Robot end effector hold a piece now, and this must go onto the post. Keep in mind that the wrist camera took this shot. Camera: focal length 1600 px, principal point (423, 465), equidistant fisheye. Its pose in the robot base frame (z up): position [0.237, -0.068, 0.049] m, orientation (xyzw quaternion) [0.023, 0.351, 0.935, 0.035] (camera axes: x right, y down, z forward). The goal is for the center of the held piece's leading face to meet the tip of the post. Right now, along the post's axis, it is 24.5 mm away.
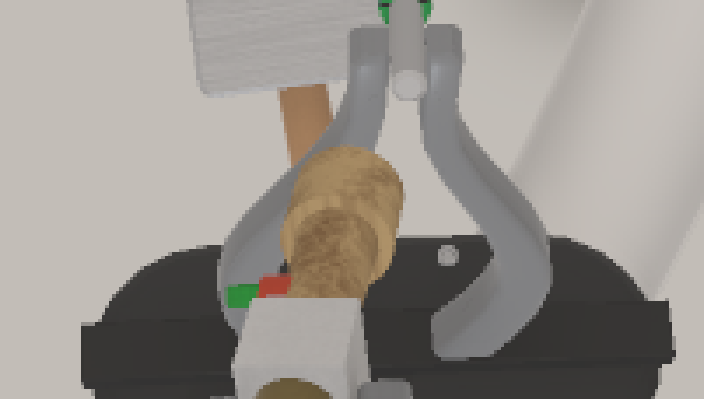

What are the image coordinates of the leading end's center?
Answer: (349, 191)
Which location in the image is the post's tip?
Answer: (408, 88)
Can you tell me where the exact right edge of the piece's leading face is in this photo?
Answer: (404, 194)
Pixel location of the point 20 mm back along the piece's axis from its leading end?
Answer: (327, 281)
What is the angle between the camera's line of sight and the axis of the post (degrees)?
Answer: 28
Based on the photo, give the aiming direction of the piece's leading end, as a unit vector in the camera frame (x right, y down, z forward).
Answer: [0.10, -0.67, 0.73]
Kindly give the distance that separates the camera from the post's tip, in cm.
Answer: 22.8 cm
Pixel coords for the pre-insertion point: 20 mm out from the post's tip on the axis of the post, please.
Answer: (411, 160)
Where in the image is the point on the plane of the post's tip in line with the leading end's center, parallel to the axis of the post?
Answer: (351, 100)
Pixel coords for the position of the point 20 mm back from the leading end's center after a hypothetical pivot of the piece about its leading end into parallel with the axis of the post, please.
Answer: (348, 279)
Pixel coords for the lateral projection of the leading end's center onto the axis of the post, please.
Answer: (412, 178)
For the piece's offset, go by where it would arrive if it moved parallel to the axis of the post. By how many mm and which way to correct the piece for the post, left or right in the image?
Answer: 8 mm right
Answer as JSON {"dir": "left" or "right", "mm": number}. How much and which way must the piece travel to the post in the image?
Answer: {"dir": "right", "mm": 8}
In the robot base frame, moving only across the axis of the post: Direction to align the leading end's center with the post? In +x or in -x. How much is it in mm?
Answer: 8 mm -x
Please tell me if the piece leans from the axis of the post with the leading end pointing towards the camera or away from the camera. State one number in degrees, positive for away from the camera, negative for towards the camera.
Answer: -1
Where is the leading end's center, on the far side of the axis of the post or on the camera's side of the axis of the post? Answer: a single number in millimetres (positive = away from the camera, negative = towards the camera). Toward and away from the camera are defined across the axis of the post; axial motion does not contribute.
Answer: +2
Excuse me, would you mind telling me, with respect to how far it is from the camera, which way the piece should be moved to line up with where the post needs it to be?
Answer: Nearer the camera
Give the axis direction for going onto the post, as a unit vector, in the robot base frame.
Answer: [0.11, 0.99, 0.12]
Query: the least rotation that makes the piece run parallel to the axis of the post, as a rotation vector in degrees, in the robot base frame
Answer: [1, 1, -7]
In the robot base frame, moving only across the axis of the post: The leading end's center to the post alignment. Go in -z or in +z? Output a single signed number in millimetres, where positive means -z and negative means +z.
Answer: +2
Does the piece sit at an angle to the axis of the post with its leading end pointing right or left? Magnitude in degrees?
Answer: 7 degrees right
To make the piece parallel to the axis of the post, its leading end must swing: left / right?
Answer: left
